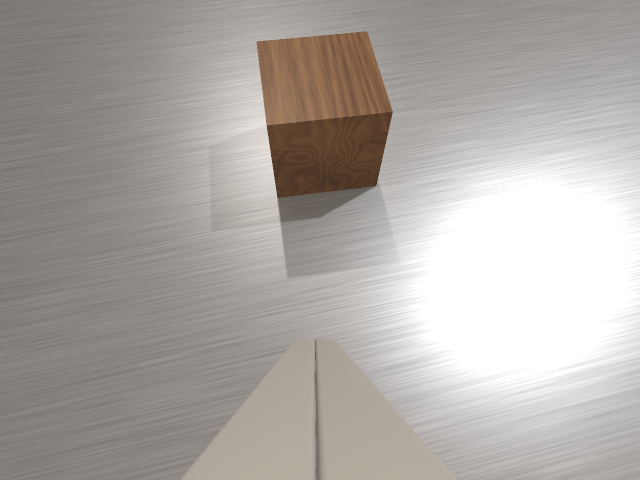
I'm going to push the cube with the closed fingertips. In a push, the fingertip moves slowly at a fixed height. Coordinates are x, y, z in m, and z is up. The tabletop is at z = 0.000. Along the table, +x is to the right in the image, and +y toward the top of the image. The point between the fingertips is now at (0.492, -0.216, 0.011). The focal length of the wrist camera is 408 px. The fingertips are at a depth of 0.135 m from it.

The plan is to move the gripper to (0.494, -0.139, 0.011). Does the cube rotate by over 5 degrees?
No

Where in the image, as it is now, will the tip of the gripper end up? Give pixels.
(320, 160)
